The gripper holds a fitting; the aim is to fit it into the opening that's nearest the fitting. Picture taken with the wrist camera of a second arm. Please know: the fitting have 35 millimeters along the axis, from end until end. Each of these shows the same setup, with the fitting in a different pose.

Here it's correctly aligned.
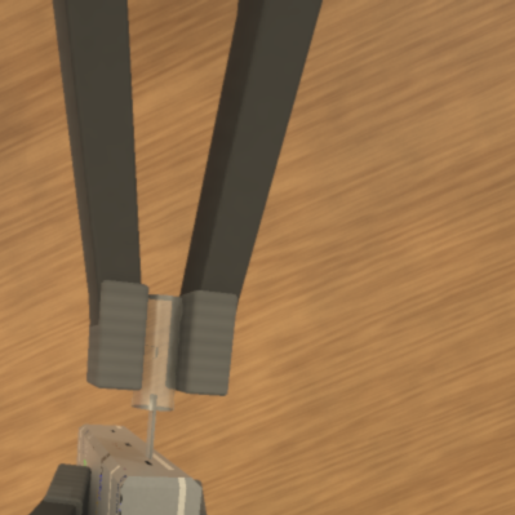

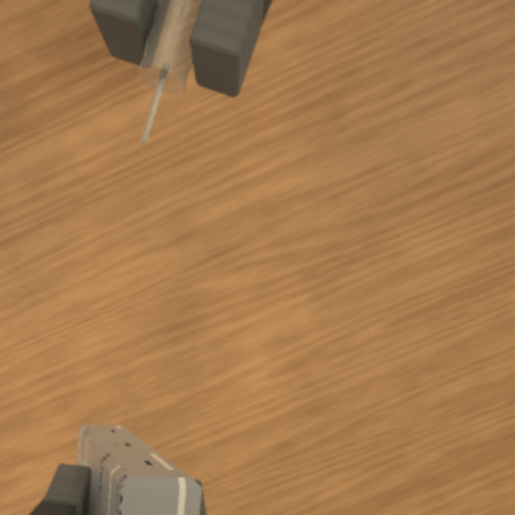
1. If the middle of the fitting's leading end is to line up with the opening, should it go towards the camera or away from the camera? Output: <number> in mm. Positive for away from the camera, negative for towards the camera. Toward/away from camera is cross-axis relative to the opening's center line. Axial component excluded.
1.8
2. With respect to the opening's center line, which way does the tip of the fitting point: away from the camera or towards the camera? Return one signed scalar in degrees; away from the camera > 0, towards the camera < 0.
6
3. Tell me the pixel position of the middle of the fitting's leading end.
(142, 143)

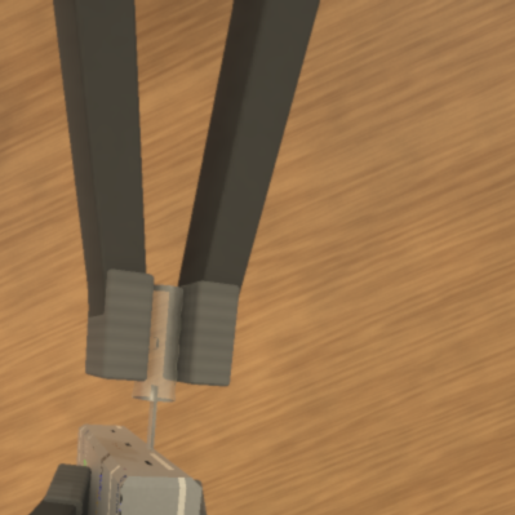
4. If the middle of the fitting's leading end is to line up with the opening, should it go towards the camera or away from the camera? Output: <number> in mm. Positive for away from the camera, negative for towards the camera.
-0.1
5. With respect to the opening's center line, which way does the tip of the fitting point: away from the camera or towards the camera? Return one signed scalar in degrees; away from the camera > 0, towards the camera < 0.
0
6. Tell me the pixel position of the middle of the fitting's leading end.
(149, 449)

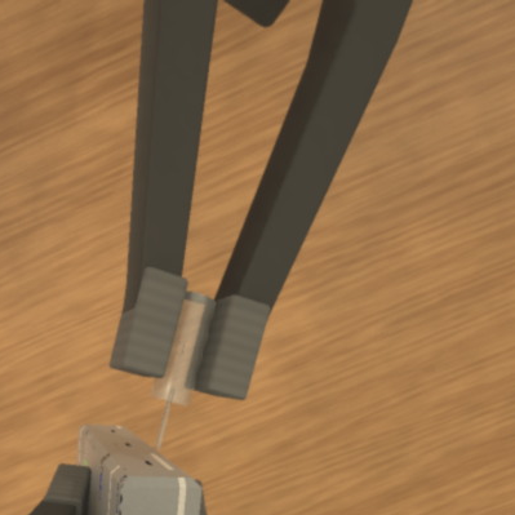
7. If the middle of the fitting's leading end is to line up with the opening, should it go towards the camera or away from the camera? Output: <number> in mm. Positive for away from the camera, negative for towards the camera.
-2.5
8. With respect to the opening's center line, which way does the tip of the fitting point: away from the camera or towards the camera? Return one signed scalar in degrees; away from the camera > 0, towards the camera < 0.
-5
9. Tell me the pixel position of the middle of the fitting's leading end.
(157, 449)

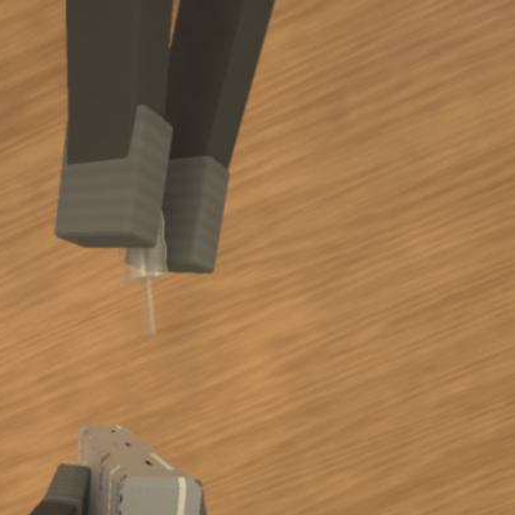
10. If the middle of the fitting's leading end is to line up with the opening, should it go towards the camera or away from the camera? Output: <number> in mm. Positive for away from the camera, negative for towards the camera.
2.5
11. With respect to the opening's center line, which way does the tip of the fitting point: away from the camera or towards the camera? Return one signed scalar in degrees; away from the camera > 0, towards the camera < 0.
2
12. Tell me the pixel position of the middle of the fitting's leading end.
(149, 335)

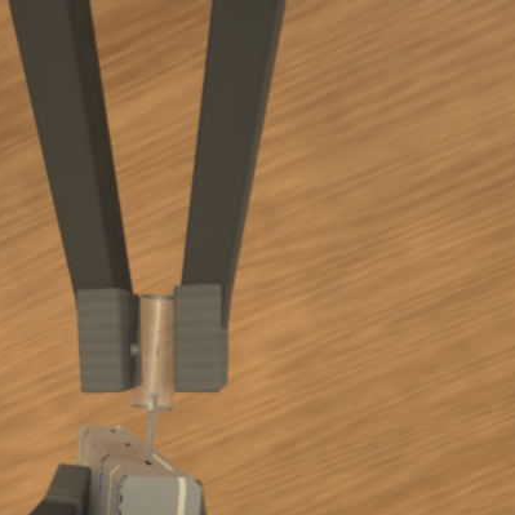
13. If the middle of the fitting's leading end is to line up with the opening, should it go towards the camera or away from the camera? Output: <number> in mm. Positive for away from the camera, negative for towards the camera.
-0.1
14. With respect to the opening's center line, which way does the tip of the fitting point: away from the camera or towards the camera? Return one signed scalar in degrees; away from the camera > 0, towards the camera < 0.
0
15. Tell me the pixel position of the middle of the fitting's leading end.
(148, 457)

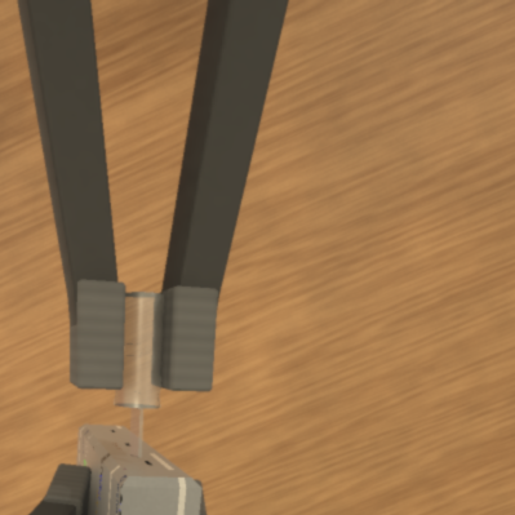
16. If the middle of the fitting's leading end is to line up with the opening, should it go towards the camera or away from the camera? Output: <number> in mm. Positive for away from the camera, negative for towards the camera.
0.7
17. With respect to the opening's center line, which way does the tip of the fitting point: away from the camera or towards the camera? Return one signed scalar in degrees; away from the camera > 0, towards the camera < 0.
0
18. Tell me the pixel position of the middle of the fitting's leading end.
(134, 456)

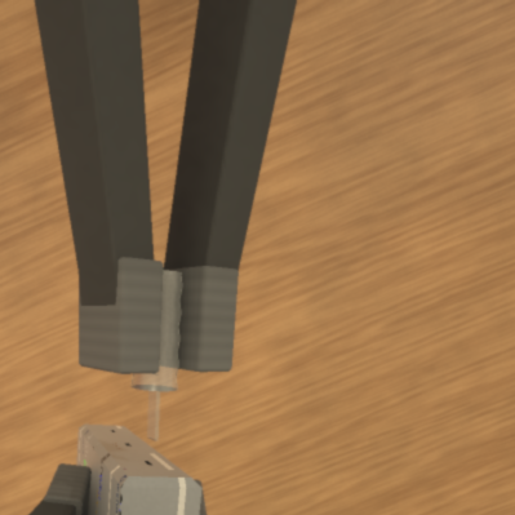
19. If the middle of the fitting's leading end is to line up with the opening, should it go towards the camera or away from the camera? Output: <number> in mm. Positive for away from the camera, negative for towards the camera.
1.8
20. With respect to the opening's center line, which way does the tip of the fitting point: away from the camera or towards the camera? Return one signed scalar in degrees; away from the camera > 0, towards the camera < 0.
4
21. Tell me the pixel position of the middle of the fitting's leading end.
(152, 439)
